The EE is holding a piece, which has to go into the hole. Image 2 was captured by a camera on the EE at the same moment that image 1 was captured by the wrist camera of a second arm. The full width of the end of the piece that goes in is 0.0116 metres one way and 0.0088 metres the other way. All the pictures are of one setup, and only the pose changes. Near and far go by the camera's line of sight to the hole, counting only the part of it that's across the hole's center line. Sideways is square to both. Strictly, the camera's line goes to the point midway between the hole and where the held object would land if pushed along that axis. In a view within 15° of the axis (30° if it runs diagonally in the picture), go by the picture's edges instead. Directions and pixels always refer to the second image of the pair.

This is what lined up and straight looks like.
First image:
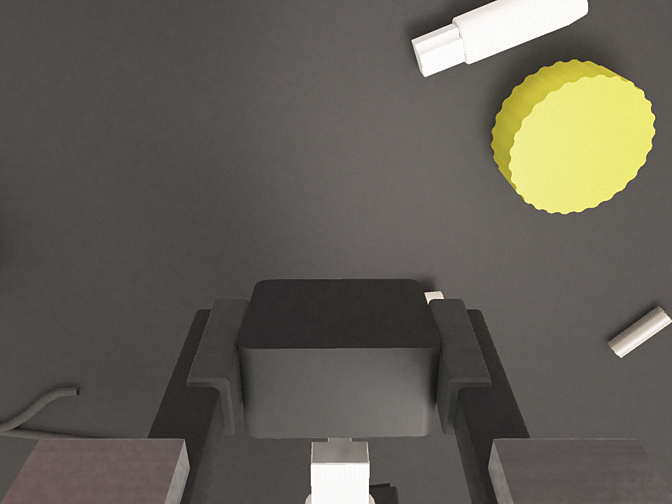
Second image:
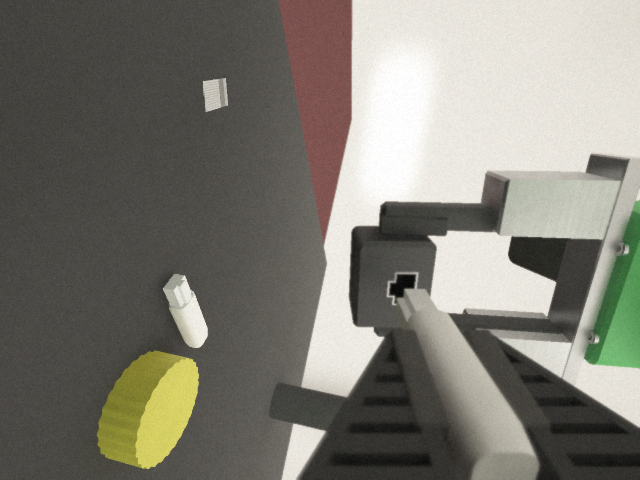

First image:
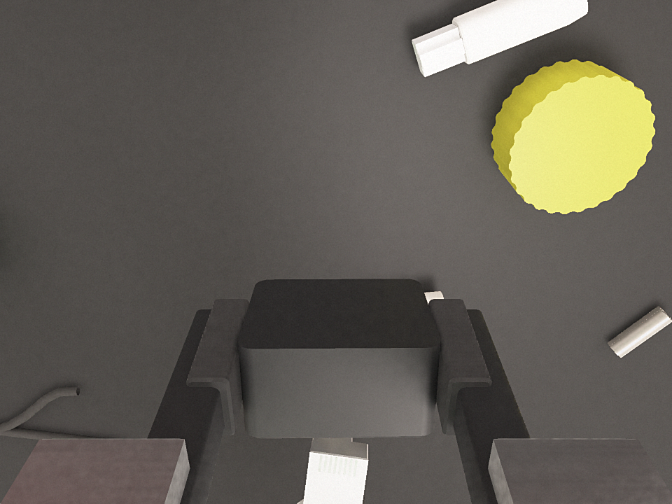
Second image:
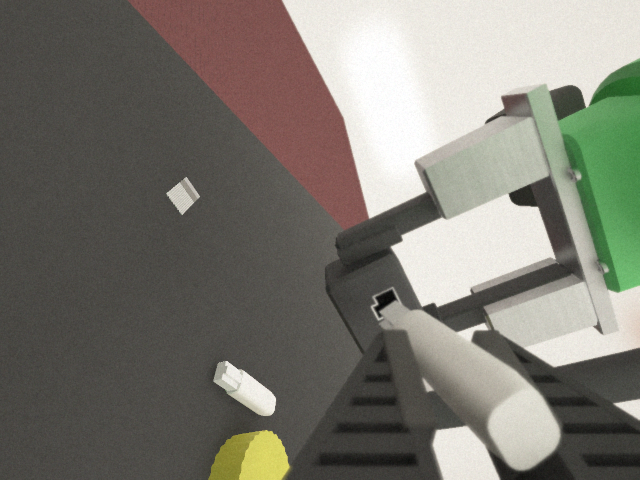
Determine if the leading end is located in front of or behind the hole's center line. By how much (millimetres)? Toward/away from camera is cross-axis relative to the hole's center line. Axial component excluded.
0.0 mm
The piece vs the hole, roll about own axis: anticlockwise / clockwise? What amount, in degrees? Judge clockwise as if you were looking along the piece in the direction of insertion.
Anticlockwise, 4 degrees
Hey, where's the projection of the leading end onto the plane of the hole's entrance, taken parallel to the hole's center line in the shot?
(390, 306)
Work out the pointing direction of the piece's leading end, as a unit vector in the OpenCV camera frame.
[-0.15, -0.09, 0.98]

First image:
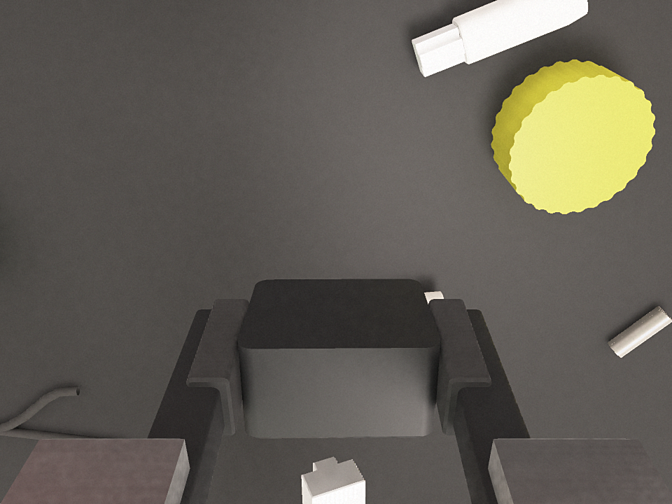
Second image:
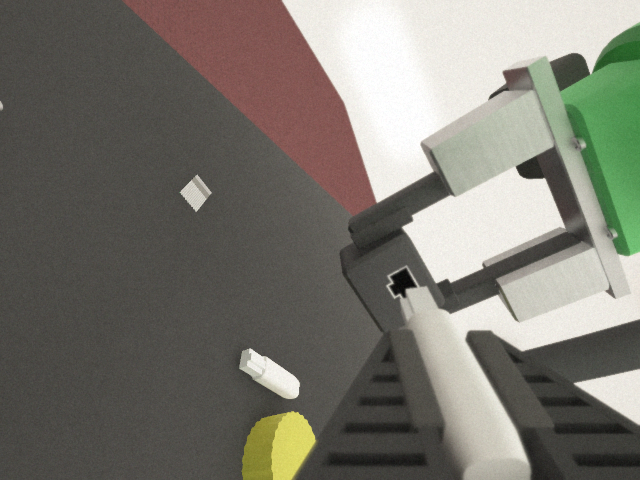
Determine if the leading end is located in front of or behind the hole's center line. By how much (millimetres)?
In front, 1.4 mm
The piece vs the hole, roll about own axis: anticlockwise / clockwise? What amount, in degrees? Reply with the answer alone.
Clockwise, 22 degrees
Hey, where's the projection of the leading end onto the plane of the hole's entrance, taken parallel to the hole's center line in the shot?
(405, 280)
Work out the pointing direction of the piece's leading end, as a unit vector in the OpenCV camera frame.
[0.04, -0.37, 0.93]
